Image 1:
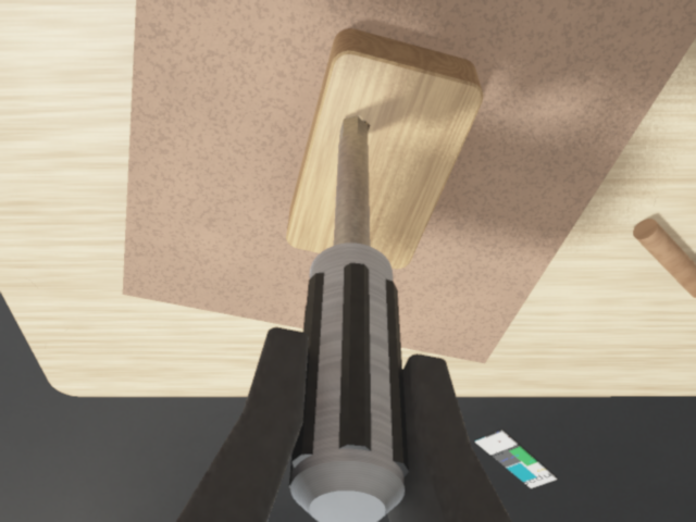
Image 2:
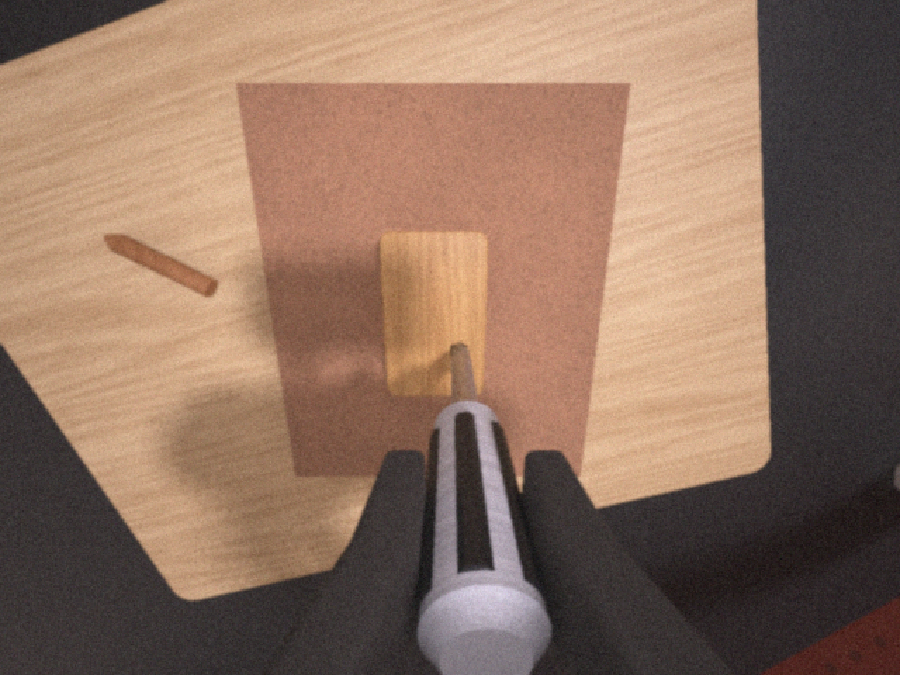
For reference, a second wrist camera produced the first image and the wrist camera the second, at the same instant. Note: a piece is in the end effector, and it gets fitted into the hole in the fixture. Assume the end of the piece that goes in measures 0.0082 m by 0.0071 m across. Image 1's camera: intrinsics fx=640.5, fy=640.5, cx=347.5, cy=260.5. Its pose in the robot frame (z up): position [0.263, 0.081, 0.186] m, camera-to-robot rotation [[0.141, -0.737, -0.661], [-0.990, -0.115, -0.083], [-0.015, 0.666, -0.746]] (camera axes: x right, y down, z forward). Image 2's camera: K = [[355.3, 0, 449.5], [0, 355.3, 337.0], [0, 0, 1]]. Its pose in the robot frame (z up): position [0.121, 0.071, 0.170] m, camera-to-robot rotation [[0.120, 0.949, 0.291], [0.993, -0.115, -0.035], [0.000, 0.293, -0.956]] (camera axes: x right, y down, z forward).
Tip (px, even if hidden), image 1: [353, 127]
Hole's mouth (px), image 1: [355, 128]
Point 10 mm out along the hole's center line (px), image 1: [355, 147]
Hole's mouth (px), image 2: [458, 350]
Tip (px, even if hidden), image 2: [460, 353]
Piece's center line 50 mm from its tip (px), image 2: [465, 411]
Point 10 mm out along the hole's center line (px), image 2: [459, 358]
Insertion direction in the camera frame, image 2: [0.00, -0.29, 0.96]
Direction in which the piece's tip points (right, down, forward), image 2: [0.00, -0.29, 0.96]
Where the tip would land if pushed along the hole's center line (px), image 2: [460, 352]
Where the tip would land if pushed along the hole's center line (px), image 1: [353, 125]
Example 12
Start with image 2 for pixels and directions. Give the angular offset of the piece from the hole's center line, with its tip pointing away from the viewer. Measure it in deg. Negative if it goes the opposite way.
0
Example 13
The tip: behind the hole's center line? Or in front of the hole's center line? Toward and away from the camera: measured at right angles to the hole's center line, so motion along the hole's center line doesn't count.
Behind
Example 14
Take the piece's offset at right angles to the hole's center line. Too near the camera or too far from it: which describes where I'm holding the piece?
Too far from it.
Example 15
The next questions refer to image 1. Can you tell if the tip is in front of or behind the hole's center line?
In front
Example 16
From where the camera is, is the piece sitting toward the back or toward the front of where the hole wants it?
front
